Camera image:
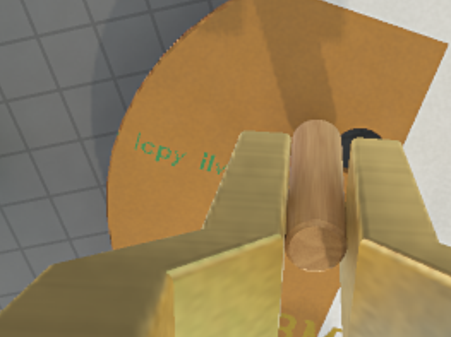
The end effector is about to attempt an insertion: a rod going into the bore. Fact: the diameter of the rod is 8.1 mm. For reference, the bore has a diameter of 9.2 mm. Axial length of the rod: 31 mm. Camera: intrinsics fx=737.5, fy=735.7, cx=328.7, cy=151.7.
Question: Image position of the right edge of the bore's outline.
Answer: (386, 151)
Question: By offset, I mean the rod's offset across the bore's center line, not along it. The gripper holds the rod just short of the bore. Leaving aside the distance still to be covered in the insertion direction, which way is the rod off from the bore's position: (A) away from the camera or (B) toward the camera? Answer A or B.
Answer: B
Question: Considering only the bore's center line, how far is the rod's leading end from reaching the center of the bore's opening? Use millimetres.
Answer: 2 mm
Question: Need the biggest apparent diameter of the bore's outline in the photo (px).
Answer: 54
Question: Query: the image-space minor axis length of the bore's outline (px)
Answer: 48
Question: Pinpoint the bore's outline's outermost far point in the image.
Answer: (360, 176)
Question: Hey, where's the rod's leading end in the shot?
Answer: (316, 140)
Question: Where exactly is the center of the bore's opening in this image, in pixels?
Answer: (359, 152)
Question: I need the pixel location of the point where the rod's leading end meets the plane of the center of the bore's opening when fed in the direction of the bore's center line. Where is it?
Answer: (316, 134)
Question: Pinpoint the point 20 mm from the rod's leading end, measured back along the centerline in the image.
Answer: (316, 203)
